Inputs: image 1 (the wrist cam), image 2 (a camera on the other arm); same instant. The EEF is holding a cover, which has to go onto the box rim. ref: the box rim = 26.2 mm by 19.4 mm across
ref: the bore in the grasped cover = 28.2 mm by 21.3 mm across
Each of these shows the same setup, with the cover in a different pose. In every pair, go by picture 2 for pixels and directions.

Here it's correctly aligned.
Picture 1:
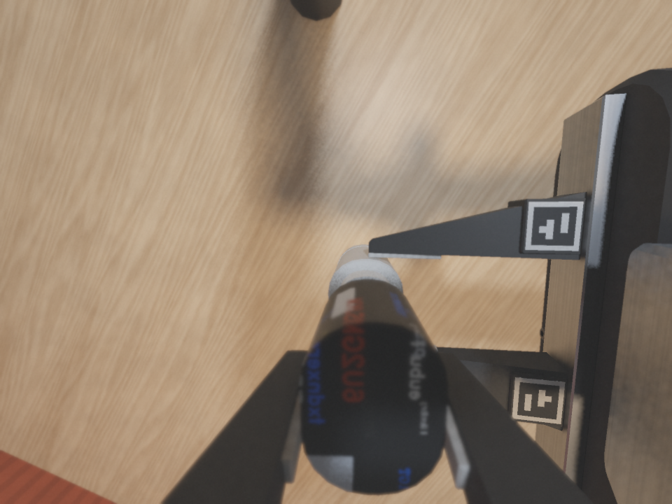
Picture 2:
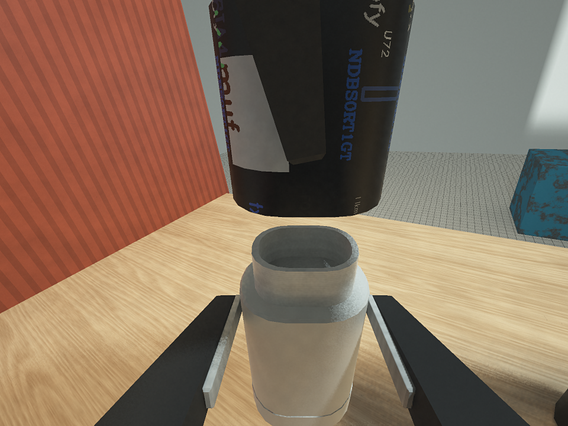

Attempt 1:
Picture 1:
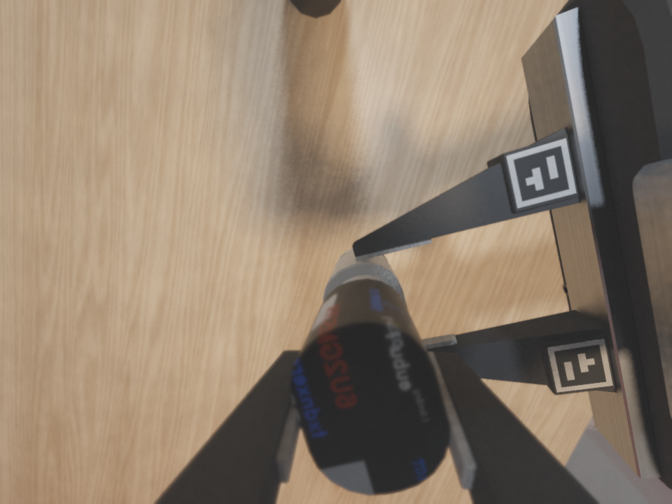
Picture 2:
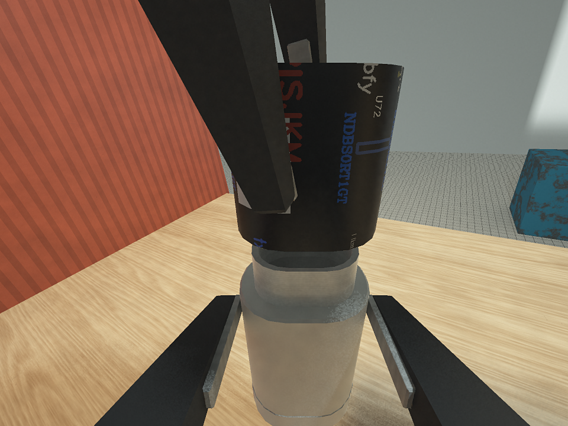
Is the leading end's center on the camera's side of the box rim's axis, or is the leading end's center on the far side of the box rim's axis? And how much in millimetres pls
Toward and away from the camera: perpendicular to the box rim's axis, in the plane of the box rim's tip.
0.2 mm to the far side
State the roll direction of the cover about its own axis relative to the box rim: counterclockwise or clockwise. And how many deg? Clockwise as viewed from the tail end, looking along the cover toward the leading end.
0 degrees
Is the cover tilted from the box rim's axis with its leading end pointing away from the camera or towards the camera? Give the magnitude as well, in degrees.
0 degrees
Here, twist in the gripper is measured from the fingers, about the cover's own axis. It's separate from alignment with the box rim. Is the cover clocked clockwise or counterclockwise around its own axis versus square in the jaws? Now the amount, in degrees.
16 degrees counterclockwise
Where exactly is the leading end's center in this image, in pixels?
(306, 221)
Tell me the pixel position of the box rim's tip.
(304, 245)
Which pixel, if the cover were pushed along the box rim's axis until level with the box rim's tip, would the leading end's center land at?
(305, 244)
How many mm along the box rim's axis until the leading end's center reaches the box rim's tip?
6.6 mm

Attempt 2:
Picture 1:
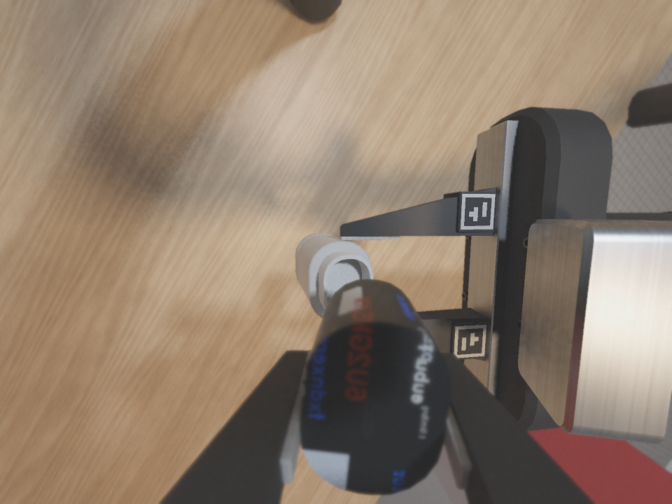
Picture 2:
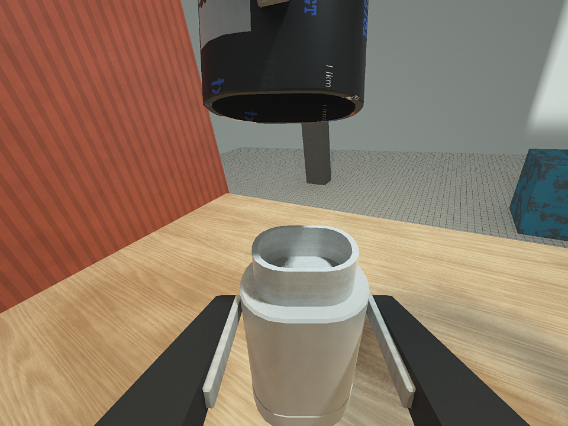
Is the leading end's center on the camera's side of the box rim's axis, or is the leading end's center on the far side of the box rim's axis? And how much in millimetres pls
3.6 mm to the far side
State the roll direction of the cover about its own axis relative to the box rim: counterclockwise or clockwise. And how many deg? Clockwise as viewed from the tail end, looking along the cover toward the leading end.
5 degrees clockwise
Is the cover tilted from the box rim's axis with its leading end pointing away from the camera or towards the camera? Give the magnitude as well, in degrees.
19 degrees towards
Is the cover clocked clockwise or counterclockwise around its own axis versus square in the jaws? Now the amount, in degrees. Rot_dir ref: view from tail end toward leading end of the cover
5 degrees clockwise
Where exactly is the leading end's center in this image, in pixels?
(284, 111)
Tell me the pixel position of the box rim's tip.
(304, 245)
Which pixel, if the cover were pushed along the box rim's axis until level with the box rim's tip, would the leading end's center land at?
(286, 237)
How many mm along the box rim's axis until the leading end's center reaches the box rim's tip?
30.6 mm

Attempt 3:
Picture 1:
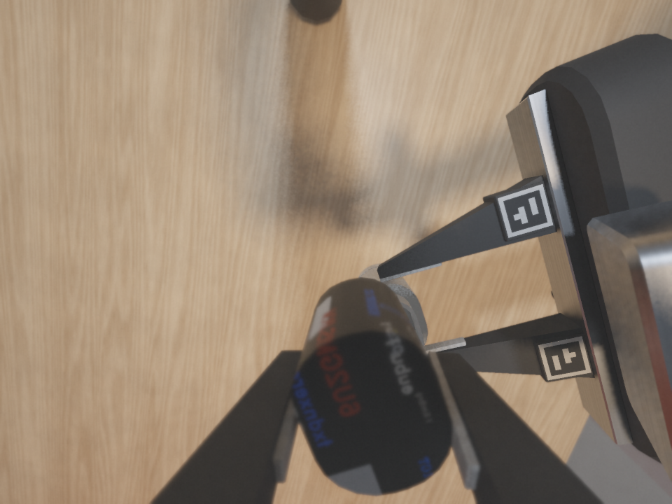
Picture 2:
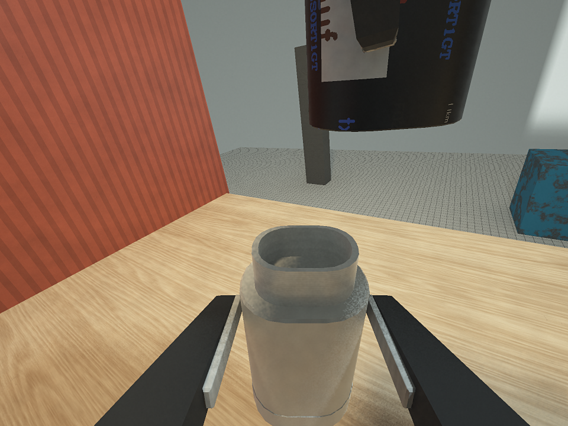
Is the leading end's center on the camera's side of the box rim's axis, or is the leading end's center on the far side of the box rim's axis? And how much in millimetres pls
10.8 mm to the far side
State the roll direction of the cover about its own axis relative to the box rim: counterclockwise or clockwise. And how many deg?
0 degrees
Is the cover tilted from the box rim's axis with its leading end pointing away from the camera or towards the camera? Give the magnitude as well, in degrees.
2 degrees away
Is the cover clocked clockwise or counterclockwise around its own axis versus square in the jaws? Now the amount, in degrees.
19 degrees counterclockwise
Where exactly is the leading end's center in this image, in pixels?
(379, 120)
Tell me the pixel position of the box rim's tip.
(304, 245)
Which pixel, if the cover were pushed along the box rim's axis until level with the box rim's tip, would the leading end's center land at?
(362, 229)
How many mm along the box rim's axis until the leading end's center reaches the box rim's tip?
28.5 mm

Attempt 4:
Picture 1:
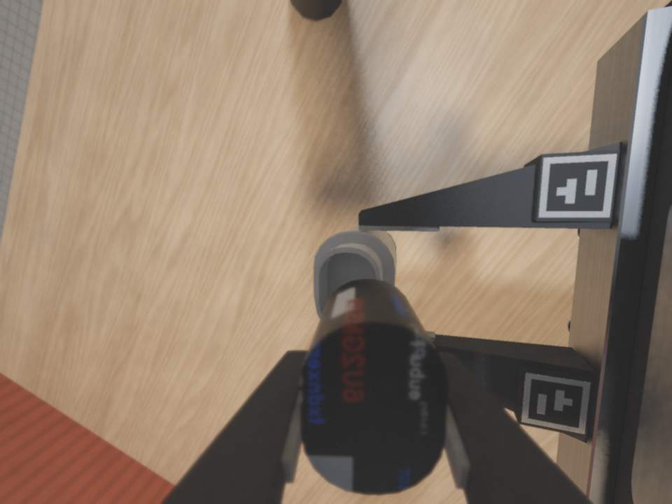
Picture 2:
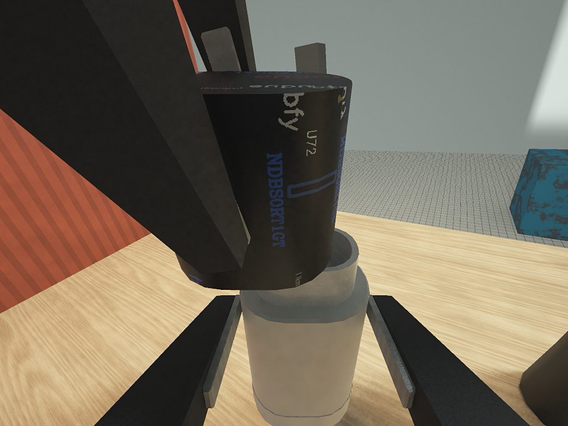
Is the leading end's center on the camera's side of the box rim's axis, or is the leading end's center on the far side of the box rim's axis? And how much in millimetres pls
6.0 mm to the camera's side
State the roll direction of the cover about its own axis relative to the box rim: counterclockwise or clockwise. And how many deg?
0 degrees
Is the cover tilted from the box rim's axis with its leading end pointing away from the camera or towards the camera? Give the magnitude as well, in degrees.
8 degrees away
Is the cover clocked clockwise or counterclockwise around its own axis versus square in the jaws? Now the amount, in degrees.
0 degrees
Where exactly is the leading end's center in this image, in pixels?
(258, 243)
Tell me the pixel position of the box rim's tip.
(304, 245)
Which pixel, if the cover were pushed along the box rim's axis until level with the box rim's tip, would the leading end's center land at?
(259, 262)
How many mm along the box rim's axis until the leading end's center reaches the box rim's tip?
5.1 mm
